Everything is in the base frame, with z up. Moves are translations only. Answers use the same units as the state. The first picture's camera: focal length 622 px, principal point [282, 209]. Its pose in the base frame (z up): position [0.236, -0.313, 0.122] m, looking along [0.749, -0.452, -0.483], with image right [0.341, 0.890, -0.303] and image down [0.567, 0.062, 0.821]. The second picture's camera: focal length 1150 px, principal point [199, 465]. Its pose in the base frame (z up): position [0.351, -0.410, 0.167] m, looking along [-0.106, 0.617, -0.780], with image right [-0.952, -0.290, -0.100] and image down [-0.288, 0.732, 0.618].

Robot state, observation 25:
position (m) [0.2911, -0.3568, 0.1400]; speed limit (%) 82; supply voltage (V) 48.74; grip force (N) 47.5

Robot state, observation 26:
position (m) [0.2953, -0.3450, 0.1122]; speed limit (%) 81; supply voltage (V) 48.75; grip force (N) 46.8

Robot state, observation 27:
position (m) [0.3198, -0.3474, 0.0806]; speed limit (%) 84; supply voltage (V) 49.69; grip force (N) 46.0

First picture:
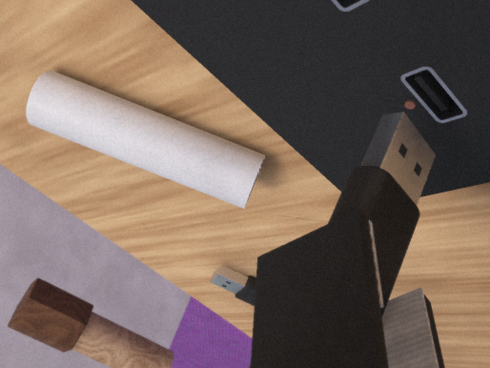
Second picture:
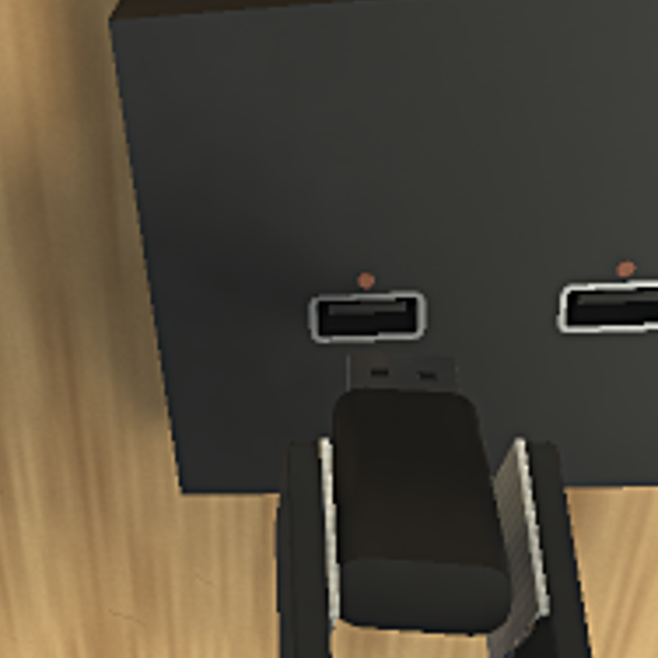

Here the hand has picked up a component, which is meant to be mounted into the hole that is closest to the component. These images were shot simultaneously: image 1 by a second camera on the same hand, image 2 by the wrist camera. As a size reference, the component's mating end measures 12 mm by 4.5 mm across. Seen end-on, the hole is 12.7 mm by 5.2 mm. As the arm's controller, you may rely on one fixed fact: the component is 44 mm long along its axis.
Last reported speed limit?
84%
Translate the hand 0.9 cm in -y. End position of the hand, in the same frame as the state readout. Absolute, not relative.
[0.3198, -0.3564, 0.0806]
